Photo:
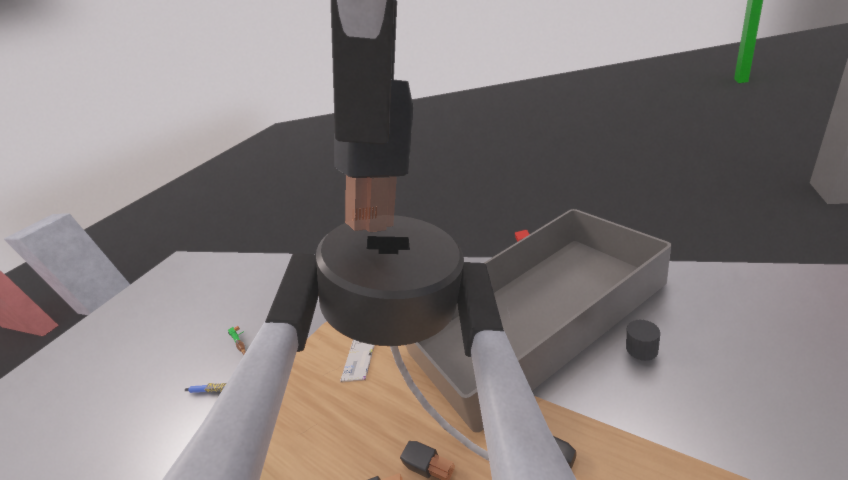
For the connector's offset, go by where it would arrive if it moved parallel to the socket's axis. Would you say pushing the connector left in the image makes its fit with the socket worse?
Yes
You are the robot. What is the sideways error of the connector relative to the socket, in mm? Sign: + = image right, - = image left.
-5.5 mm
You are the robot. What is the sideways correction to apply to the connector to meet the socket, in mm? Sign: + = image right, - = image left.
+5.5 mm
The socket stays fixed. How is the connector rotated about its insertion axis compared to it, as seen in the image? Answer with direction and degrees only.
counterclockwise 25.8 degrees
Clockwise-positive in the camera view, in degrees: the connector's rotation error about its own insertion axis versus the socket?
-25.8°
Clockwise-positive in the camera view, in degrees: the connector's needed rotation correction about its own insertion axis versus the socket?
25.8°
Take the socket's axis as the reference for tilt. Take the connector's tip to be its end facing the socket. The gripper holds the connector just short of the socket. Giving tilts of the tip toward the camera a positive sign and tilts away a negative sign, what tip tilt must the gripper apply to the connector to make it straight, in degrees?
-8.9°
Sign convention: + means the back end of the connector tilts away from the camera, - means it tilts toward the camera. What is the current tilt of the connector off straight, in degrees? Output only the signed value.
+8.9
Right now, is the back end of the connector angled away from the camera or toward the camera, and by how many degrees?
Away from the camera, 8.9 degrees
